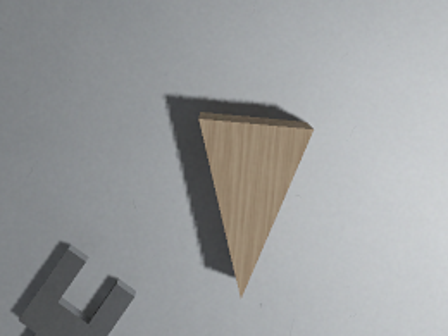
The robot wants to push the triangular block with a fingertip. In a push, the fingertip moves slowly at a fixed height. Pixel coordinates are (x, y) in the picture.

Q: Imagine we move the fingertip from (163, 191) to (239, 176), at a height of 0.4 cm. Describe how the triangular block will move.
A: It slides along with almost no turn.
